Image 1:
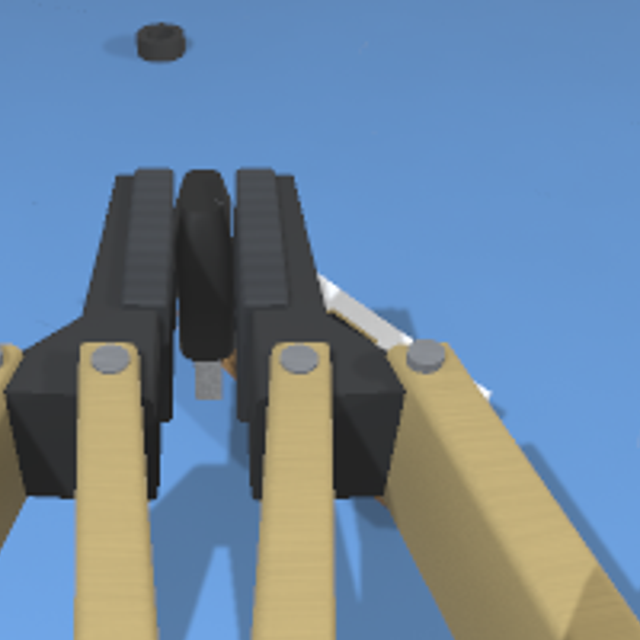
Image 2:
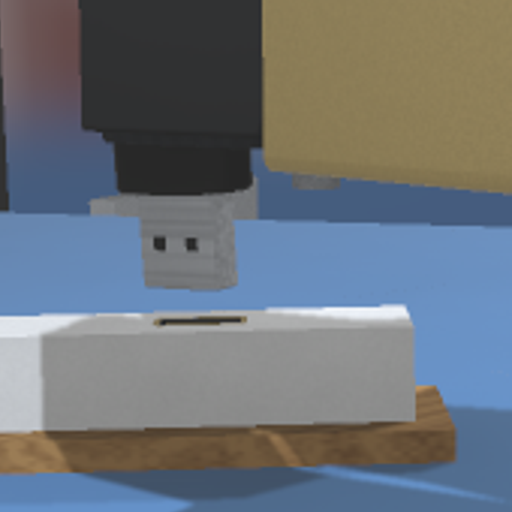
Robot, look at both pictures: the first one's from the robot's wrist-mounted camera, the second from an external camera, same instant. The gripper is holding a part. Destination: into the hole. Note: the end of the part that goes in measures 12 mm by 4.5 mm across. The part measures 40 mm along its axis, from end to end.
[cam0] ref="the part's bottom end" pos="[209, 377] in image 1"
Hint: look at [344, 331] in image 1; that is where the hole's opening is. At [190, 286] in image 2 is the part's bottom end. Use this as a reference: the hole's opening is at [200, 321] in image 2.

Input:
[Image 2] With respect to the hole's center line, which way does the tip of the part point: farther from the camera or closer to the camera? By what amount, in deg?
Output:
closer, 0.4 degrees
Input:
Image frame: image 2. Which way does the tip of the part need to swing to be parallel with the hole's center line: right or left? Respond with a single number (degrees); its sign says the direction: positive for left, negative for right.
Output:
2.0
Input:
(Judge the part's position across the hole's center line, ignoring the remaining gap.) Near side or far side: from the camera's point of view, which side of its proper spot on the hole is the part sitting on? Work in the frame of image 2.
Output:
Near side
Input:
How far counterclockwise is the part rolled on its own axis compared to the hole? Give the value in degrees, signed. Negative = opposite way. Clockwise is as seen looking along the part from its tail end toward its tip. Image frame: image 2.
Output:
-36.7
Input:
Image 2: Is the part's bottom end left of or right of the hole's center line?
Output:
left
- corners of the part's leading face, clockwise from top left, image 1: [196, 354], [221, 354], [222, 400], [195, 401]
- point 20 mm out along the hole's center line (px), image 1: [351, 256]
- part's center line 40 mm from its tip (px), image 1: [202, 191]
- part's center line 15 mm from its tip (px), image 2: [182, 167]
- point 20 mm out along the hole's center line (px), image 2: [195, 189]
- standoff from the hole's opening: 10.8 mm
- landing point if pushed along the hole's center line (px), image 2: [193, 370]
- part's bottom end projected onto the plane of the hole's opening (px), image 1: [209, 416]
